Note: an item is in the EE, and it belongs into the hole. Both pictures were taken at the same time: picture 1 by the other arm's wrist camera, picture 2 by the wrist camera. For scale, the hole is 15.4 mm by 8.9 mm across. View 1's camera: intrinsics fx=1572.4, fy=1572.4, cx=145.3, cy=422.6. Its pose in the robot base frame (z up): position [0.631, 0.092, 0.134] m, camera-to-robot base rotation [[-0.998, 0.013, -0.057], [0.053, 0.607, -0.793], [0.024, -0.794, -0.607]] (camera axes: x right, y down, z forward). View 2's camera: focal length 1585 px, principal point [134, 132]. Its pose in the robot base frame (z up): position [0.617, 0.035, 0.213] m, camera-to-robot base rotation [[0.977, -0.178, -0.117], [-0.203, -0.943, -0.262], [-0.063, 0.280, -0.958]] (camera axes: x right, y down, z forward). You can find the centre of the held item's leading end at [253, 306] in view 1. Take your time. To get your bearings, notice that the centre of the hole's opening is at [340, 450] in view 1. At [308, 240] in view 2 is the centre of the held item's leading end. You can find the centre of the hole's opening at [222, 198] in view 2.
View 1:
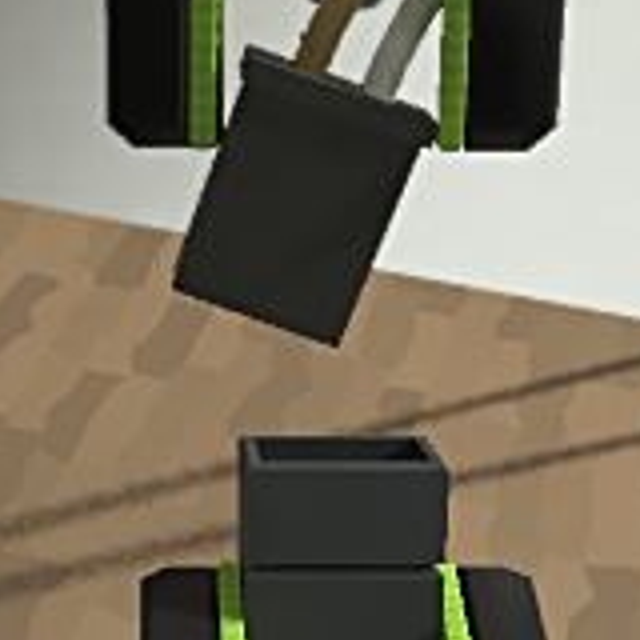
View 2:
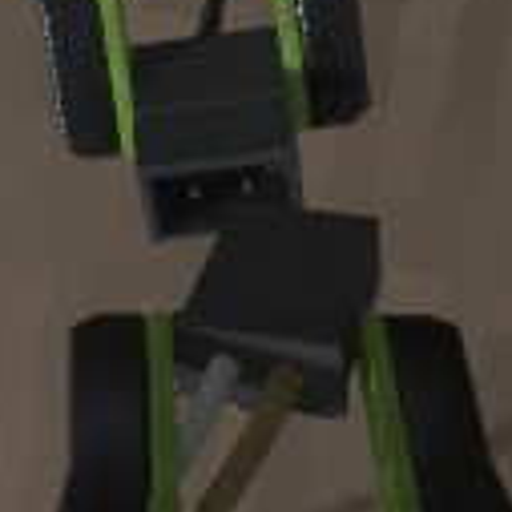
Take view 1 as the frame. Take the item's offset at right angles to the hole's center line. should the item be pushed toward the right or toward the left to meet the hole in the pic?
toward the right
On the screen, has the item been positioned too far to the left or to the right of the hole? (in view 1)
It has been positioned too far to the left.
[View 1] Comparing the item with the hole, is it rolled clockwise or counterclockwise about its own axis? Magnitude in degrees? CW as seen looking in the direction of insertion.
Clockwise, 2°
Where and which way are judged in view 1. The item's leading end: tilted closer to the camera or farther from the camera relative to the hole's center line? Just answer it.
Farther
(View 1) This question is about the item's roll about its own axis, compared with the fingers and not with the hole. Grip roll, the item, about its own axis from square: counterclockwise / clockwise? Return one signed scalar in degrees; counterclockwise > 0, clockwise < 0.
8
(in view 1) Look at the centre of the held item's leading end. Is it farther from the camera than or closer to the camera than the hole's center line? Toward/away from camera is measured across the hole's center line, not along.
Closer
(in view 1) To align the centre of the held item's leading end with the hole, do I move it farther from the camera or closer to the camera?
Farther
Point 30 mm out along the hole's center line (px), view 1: [350, 120]
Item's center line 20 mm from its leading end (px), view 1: [340, 87]
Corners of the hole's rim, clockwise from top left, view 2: [148, 178], [286, 160], [293, 218], [160, 235]
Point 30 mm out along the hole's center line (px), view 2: [242, 404]
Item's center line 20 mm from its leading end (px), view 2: [256, 369]
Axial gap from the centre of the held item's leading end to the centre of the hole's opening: 14.3 mm
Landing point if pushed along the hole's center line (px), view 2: [294, 150]
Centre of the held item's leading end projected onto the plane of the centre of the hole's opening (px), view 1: [251, 466]
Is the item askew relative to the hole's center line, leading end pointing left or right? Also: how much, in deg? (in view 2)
Right, 20°
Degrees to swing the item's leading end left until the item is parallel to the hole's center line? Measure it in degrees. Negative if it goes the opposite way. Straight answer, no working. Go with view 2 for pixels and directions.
20
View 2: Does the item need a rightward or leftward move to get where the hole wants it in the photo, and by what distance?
Leftward, 8.6 mm
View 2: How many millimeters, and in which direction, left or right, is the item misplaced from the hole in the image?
8.6 mm, right
